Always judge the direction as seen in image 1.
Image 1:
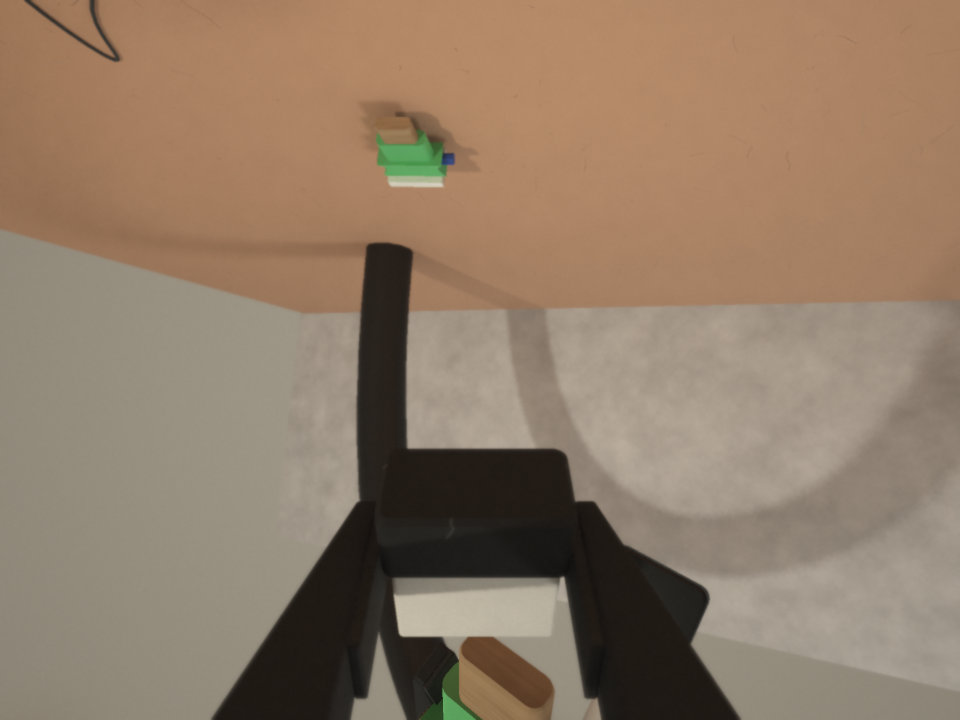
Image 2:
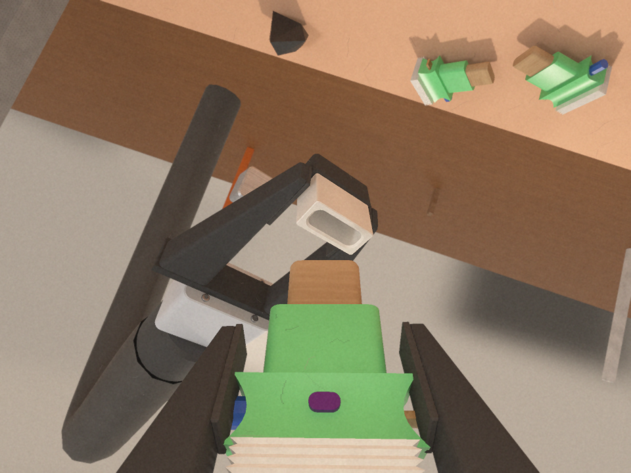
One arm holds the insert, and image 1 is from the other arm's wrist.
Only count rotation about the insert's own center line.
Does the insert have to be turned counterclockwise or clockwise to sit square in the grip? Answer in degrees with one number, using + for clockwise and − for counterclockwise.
0
